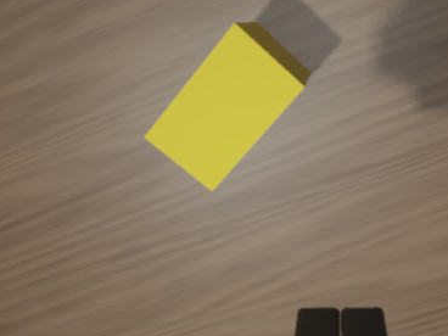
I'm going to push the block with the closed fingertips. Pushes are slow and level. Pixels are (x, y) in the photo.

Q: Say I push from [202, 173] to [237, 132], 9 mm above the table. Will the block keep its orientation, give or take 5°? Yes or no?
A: No
